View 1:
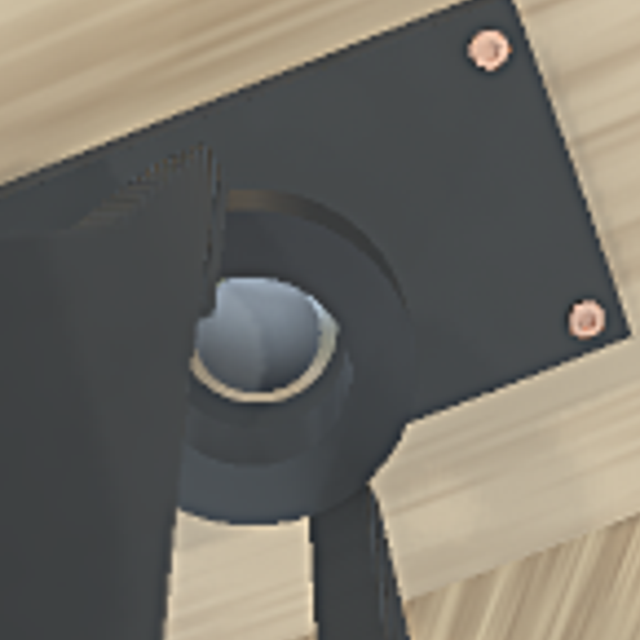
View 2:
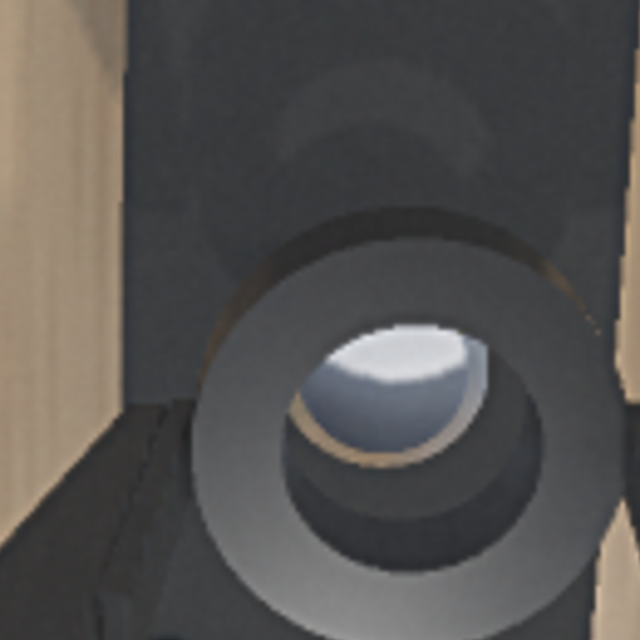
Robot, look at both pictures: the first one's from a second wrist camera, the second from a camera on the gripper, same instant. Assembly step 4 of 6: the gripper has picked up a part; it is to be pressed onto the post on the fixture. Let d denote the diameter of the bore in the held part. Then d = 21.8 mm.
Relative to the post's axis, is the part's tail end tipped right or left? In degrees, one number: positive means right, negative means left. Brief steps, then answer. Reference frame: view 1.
Leading end at (253, 341)
10 mm back along its center line: (250, 367)
If it were straight, that would be at (252, 372)
The difference has a component of 1.7 px left
At about 9.08 px/mm, that's 1.7 / 9.08 = 0.2 mm
Its tail end leans asin(0.2 / 10) = 1° that way, so its leading end points right
Answer: -1
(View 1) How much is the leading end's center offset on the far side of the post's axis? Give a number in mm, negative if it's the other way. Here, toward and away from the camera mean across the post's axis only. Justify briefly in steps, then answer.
View 1: leading end at (253, 341), post at (256, 334)
View 2: leading end at (403, 406), post at (382, 373)
Let g be the gap along the axis, d the offset away from view 1's camera, and s the offset to the right in view 1
s ≈ -0.3 mm
In view 1 it looks 0.9 mm out along the axis: 0.33 g + 0.94 d = 0.9
In view 2 it looks 2.9 mm out along the axis: 0.3 g - 0.45 d + 0.84 s = 2.9
Solving: g = 7.8 mm, d = -1.8 mm
Answer: -1.8
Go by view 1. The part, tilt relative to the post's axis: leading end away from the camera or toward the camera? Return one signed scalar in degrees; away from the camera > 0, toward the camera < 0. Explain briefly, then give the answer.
If it were straight, the part would be seen about 20° from end-on
It's seen about 17° from end-on
Its tail end leans 20 - 17 = 3° toward the camera, so its leading end points away from the camera
Answer: 3
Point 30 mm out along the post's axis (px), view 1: (252, 431)
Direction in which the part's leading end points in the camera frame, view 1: [0.02, -0.17, 0.99]
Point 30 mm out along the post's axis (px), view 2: (384, 490)
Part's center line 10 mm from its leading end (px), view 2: (411, 444)
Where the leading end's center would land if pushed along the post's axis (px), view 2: (402, 379)
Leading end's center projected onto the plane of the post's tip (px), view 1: (254, 320)
